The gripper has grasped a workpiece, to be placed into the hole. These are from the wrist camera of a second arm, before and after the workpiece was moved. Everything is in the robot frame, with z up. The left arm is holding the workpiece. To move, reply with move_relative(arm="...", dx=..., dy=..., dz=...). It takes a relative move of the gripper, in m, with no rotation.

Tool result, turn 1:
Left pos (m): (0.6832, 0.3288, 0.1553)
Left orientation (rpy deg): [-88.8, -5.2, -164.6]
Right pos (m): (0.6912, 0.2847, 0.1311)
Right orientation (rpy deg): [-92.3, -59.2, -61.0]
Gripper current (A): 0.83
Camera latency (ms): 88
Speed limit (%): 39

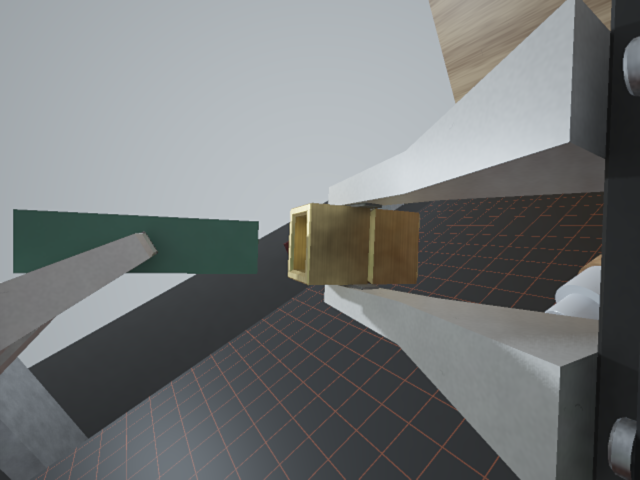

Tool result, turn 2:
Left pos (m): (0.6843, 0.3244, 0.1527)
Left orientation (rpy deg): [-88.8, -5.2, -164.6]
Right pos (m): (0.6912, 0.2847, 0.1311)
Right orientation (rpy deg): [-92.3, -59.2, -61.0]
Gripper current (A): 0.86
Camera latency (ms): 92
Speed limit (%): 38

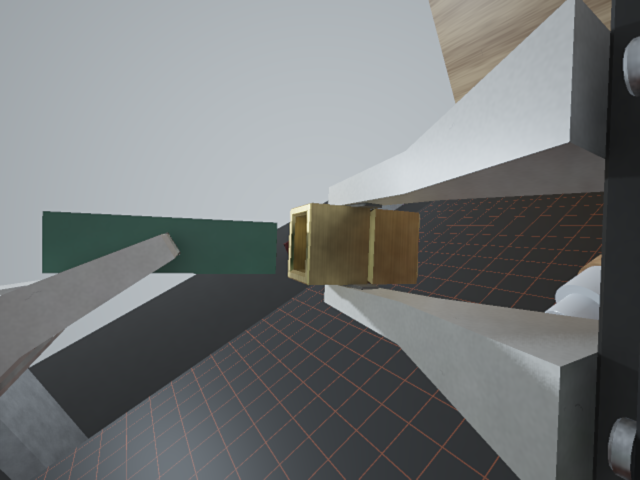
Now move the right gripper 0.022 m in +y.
move_relative(arm="right", dx=0.0000, dy=0.0220, dz=0.0000)
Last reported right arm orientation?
[-92.3, -59.2, -61.0]
